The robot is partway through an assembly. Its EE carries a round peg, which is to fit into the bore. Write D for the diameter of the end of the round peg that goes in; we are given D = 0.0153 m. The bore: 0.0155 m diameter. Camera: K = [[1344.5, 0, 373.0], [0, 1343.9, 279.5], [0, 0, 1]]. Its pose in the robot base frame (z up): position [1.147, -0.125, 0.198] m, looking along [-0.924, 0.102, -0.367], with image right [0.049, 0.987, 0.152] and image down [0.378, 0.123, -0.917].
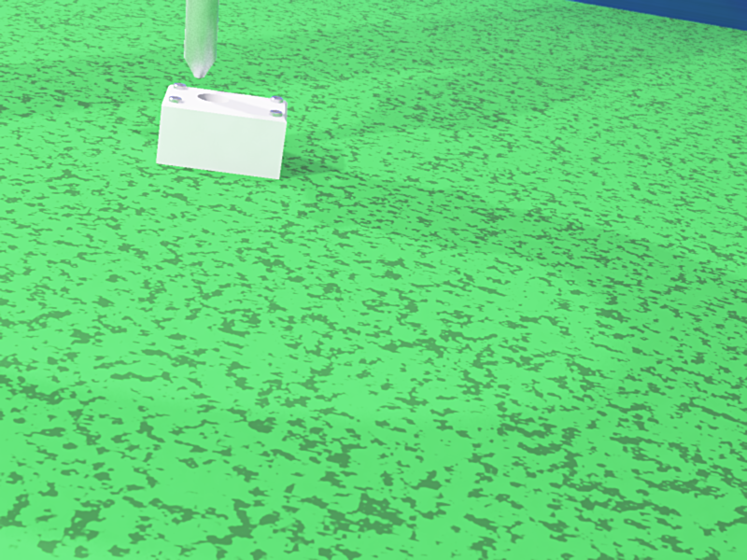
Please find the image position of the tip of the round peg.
[199, 76]
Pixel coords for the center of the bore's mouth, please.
[213, 98]
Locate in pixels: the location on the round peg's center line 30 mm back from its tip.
[202, 14]
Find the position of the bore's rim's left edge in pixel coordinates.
[197, 95]
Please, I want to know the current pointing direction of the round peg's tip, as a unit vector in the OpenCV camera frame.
[-0.10, 0.90, 0.42]
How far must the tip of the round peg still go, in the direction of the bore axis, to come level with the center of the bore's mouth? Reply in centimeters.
0.9 cm
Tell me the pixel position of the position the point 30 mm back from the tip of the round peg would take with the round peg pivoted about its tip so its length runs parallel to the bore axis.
[205, 14]
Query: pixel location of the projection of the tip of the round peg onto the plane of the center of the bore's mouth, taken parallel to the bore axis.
[197, 95]
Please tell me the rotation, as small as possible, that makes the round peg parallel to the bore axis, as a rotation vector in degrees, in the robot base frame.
[-3, -3, 0]
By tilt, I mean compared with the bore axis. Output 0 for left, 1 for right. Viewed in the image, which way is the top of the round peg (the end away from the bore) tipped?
0
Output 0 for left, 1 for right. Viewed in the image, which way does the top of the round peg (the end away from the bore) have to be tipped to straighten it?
1
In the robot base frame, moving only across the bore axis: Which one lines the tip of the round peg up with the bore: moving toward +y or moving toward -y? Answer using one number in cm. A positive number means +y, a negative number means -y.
0.8
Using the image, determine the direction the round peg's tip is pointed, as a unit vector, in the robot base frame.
[-0.05, 0.06, -1.00]
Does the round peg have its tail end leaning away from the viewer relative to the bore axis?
No
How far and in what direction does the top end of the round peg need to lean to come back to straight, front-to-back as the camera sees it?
3° away from the camera
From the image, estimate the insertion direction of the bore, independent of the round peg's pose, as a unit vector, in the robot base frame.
[0.00, 0.00, -1.00]
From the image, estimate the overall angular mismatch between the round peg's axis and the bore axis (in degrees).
4 degrees
